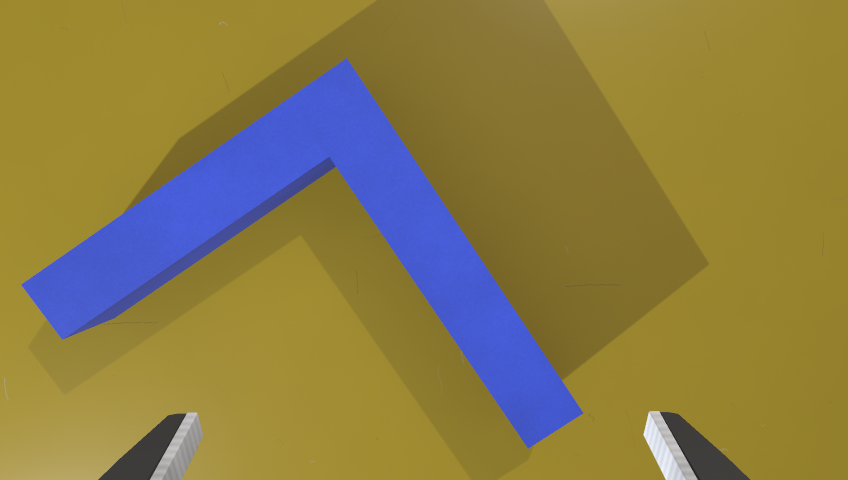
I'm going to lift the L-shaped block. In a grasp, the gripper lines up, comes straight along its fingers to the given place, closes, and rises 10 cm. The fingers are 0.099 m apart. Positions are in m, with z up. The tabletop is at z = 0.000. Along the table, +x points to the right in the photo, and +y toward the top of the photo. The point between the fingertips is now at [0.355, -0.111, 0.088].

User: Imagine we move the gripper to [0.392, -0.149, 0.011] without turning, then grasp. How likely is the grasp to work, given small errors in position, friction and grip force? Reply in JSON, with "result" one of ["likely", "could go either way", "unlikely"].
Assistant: {"result": "unlikely"}
